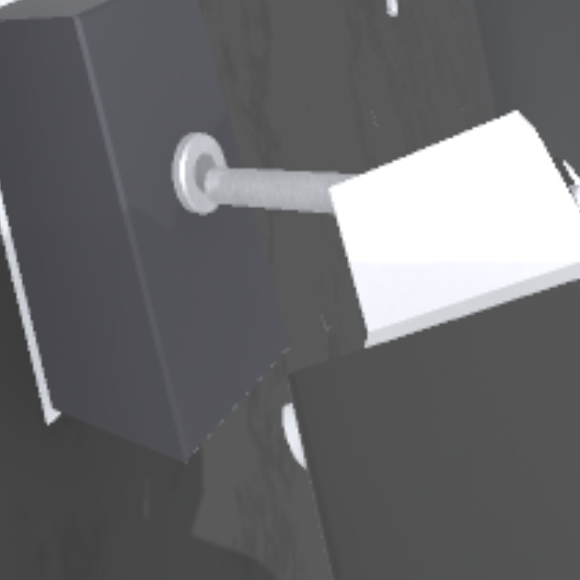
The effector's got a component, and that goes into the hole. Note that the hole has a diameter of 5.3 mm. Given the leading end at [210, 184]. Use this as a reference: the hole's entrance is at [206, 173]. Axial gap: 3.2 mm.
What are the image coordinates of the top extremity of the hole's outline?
[206, 153]

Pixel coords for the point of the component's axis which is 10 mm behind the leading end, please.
[275, 189]

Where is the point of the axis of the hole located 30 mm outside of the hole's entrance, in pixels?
[414, 195]

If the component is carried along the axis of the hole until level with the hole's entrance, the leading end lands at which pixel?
[191, 182]

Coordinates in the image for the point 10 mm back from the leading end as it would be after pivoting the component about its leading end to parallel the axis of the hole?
[274, 192]

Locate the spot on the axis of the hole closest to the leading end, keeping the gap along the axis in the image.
[224, 175]

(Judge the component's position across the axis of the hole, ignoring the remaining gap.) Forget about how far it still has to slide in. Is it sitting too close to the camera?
Yes
